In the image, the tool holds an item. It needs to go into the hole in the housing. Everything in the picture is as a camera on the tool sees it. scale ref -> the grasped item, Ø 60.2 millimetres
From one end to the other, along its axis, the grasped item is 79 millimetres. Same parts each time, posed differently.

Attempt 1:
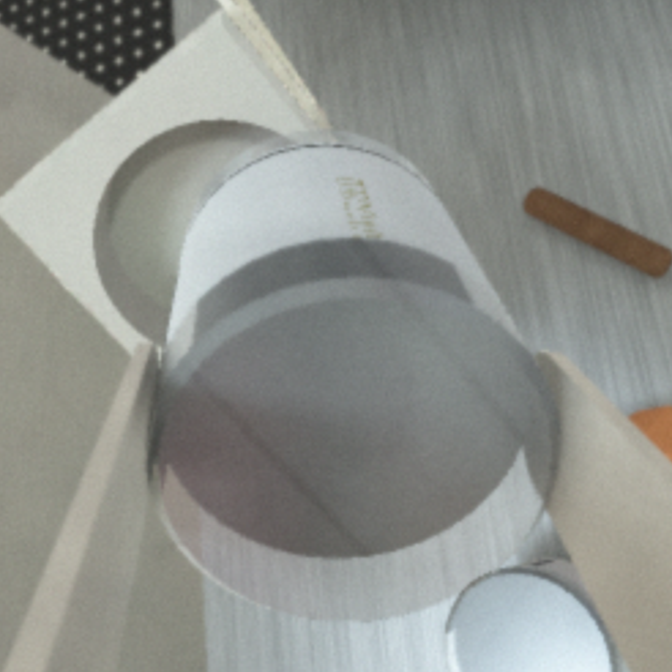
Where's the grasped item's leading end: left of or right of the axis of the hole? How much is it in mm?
Right, 23 mm
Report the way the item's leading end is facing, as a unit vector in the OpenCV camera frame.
[0.02, -0.37, 0.93]

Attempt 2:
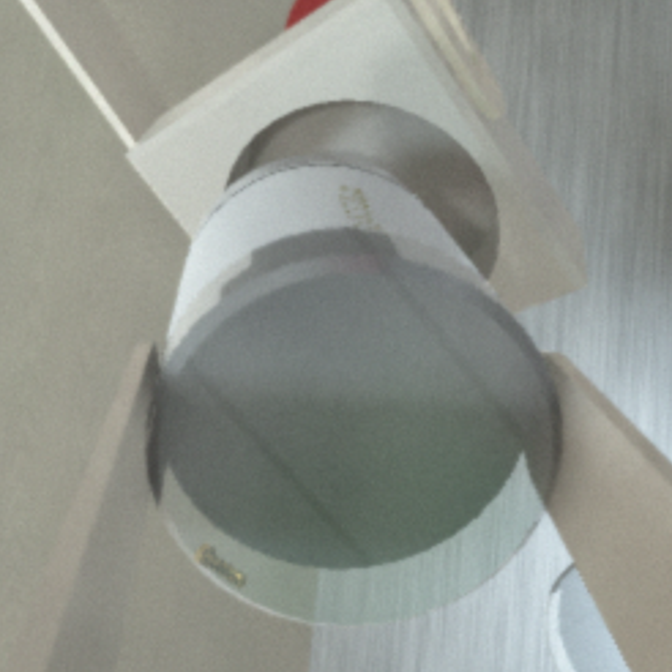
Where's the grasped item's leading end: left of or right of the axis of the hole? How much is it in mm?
Left, 5 mm
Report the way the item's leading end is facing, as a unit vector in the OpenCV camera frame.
[0.02, -0.27, 0.96]
